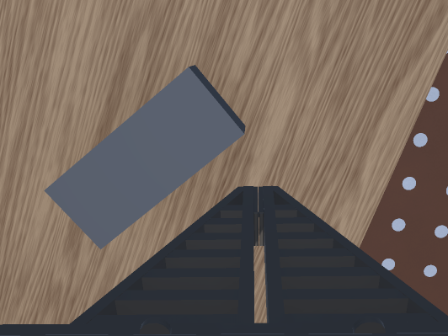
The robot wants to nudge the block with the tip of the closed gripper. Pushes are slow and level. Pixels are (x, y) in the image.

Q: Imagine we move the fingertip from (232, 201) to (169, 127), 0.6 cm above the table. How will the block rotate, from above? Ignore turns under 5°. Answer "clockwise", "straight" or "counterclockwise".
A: counterclockwise
